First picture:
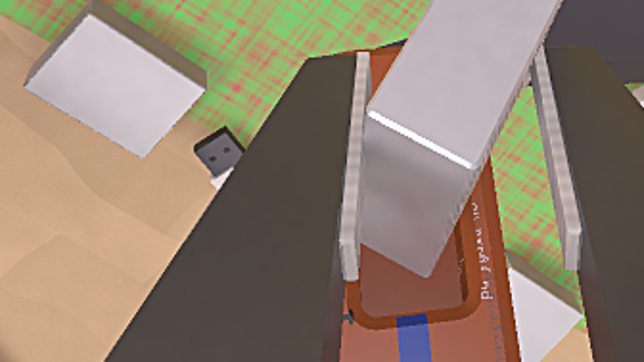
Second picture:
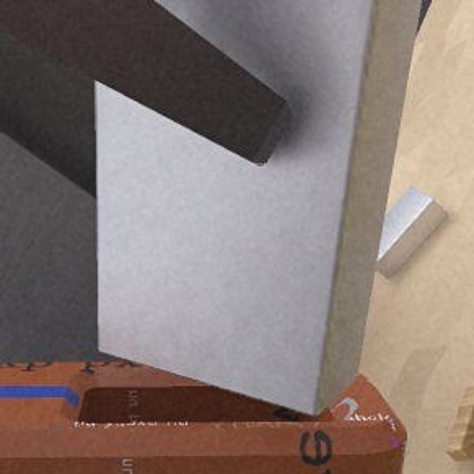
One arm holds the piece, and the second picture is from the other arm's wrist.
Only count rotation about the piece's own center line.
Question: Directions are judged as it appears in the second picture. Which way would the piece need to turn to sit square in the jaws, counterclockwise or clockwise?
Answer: counterclockwise
